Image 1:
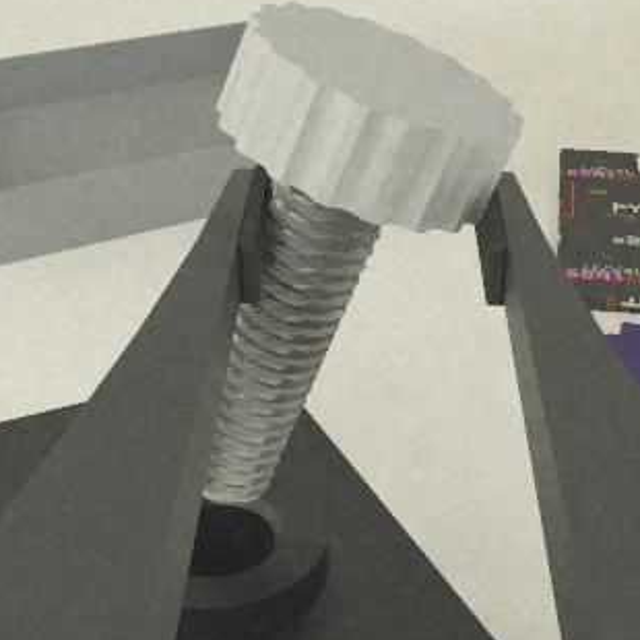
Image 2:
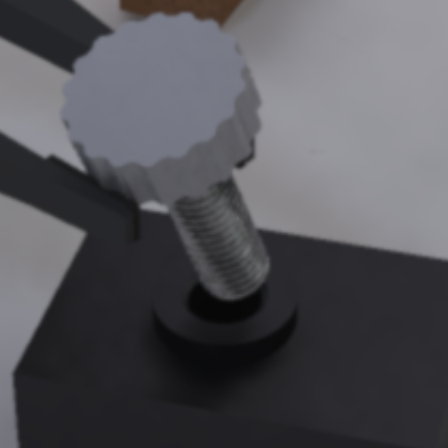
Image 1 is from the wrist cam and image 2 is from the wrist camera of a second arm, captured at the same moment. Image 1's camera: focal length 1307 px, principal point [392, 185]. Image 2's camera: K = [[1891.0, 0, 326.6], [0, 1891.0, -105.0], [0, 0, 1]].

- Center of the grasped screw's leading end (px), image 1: [217, 471]
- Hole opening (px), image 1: [217, 532]
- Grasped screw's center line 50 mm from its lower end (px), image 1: [385, 76]
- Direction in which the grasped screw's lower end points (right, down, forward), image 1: [-0.38, 0.85, 0.36]
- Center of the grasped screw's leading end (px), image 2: [235, 270]
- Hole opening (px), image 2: [225, 293]
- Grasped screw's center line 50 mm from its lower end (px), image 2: [154, 91]
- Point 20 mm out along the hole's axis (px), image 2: [224, 201]
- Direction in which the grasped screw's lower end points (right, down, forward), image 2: [0.21, 0.68, 0.71]
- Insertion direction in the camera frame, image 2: [-0.02, 0.87, 0.49]
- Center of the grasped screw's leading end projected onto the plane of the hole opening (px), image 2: [235, 300]
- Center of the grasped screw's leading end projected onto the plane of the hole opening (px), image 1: [219, 518]

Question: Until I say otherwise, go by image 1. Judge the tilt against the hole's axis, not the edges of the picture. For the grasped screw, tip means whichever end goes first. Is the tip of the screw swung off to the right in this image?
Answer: No.

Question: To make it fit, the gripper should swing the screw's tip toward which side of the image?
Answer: Right

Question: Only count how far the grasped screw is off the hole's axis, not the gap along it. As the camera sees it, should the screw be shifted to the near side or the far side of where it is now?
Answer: the near side

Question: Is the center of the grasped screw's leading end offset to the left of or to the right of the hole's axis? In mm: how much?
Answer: Right, 0.3 mm
